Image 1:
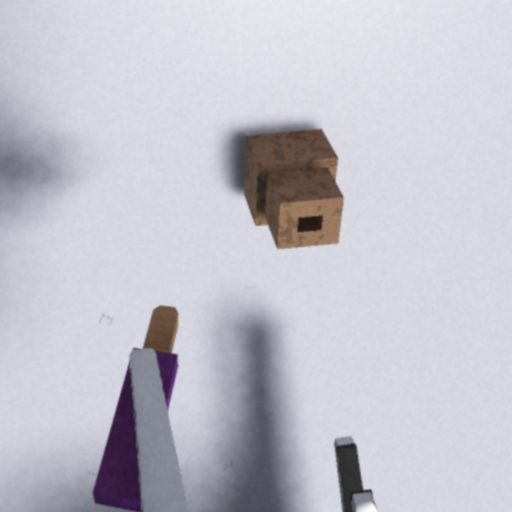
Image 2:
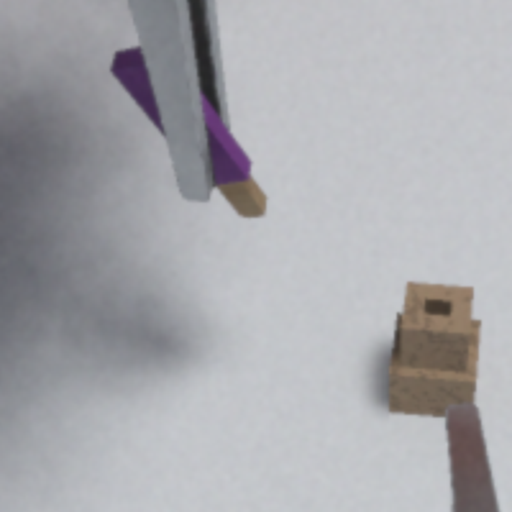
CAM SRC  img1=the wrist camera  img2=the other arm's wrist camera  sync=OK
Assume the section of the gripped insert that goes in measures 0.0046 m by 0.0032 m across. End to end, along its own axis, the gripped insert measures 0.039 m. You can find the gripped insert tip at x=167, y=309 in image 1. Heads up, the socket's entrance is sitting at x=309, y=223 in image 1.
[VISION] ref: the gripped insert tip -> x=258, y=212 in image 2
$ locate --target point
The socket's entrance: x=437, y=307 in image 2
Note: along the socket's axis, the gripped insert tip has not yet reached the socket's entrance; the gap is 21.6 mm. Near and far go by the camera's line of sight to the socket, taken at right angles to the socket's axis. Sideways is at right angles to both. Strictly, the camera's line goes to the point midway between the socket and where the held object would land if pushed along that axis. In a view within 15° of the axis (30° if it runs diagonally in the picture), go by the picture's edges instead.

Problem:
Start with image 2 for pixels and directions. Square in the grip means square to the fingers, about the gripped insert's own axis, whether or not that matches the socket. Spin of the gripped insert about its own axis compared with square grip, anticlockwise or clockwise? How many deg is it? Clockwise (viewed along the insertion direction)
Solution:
Clockwise, 2°
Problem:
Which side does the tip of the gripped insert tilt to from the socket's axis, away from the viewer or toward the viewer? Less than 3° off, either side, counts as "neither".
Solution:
Away
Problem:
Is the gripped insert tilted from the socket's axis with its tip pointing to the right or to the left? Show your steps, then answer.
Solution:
Tip at x=258, y=212
30 mm back along its center line: x=167, y=96
If it were straight, that would be at x=237, y=66
The difference has a component of 70.1 px to the left
At about 6.92 px/mm, that's 70.1 / 6.92 = 10.1 mm
Its back end leans asin(10.1 / 30) = 20° that way, so its tip points to the right
Answer: Right
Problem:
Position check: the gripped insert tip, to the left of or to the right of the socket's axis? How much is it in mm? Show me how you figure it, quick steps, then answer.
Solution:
Tip at x=258, y=212, socket at x=437, y=307
Gap along the axis ≈ 21.6 mm
Pushed straight in, it lands at x=269, y=295
Its miss has a component of 167.4 px to the left
Scale that way ≈ 5.45 px/mm
Offset = 167.4 / 5.45 = 30.7 mm
Answer: Left, 30.7 mm
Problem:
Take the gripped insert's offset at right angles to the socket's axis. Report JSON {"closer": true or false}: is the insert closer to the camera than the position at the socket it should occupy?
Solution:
{"closer": false}
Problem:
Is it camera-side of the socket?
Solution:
No.
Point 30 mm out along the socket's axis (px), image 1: x=354, y=321
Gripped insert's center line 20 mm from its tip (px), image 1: x=144, y=401
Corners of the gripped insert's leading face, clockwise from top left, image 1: x=160, y=304, x=175, y=307, x=175, y=313, x=160, y=311
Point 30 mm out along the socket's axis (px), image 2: x=444, y=187
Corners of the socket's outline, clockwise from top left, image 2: x=425, y=298, x=452, y=300, x=450, y=316, x=423, y=313
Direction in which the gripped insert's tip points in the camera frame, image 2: [0.33, 0.47, 0.82]
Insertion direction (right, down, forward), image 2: [0.00, 0.62, 0.78]
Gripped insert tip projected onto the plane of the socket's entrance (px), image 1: x=155, y=240
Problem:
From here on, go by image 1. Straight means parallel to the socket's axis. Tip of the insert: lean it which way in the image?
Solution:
Left
